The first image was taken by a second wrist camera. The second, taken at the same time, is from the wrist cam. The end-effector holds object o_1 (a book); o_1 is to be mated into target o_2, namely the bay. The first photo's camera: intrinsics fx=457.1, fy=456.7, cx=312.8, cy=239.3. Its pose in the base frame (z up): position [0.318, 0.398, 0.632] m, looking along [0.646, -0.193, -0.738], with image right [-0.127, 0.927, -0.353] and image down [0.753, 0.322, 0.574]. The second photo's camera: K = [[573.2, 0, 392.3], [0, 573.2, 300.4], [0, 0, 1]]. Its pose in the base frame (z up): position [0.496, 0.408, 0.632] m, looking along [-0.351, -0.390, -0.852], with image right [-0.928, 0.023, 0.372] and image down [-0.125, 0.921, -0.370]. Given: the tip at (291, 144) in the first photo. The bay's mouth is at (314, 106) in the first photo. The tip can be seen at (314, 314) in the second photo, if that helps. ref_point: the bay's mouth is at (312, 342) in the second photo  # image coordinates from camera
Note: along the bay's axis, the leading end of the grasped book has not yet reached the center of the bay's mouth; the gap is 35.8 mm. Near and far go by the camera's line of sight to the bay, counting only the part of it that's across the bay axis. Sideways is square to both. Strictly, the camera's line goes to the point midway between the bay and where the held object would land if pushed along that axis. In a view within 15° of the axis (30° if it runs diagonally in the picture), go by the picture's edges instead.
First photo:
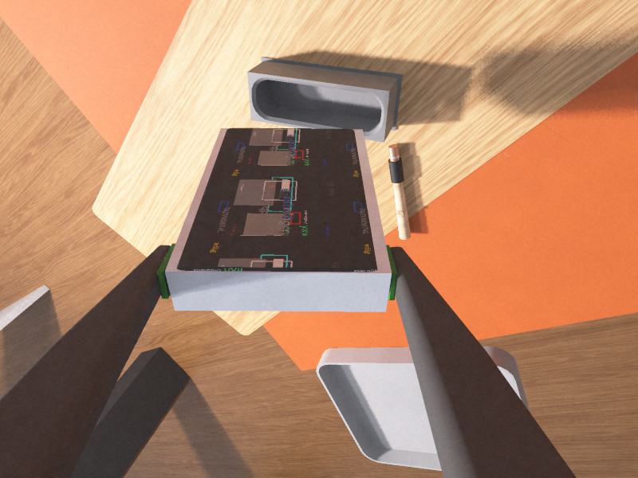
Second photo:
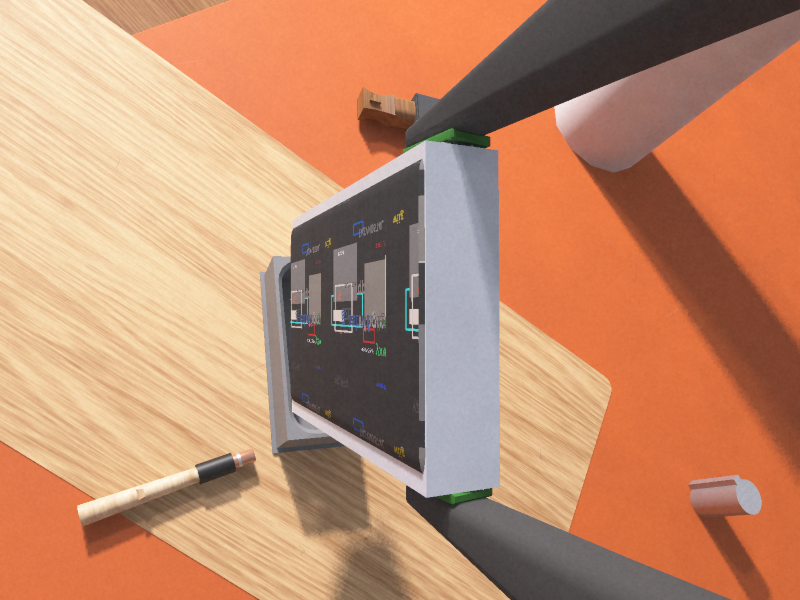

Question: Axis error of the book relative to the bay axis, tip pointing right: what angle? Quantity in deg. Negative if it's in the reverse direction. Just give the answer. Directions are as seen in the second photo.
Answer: -4

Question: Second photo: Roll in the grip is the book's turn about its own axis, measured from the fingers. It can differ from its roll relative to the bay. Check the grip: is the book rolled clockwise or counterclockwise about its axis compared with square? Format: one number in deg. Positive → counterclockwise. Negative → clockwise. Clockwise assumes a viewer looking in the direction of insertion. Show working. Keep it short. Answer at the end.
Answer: Across its tip, its midline runs from (314, 408) to (314, 220)
Square in the fingers, that would run from (314, 408) to (314, 220)
So it's rolled about 0°
Answer: 0

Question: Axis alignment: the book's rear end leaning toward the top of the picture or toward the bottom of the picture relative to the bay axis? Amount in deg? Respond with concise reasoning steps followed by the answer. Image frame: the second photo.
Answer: Tip at (314, 314)
50 mm back along its center line: (358, 314)
If it were straight, that would be at (353, 261)
The difference has a component of 47.9 px toward the bottom of the picture
At about 2.77 px/mm, that's 47.9 / 2.77 = 17.3 mm
Its rear end leans asin(17.3 / 50) = 20° that way, so its tip points toward the top of the picture
Answer: 20° down

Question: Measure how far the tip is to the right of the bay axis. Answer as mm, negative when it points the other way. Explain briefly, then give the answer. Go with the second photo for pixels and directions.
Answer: Tip at (314, 314), bay at (312, 342)
Gap along the axis ≈ 35.8 mm
Pushed straight in, it lands at (294, 341)
Its miss has a component of 17.9 px left
Scale that way ≈ 2.14 px/mm
Offset = 17.9 / 2.14 = 8.4 mm
Answer: -8.4

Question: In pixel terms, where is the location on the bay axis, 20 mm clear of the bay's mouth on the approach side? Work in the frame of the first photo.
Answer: (302, 119)

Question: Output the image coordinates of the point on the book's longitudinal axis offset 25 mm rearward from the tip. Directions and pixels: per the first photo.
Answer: (289, 166)

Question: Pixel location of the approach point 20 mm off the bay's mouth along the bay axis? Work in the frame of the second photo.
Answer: (324, 327)

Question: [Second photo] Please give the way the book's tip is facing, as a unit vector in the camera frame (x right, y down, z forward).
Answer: [-0.41, 0.02, 0.91]

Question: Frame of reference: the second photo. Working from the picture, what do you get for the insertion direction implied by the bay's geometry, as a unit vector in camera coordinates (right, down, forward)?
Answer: [-0.37, 0.37, 0.85]

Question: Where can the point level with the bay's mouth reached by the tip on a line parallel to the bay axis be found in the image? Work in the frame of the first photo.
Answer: (314, 120)

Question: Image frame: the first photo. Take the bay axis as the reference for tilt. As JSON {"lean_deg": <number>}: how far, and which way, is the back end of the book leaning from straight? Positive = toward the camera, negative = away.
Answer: {"lean_deg": 14}
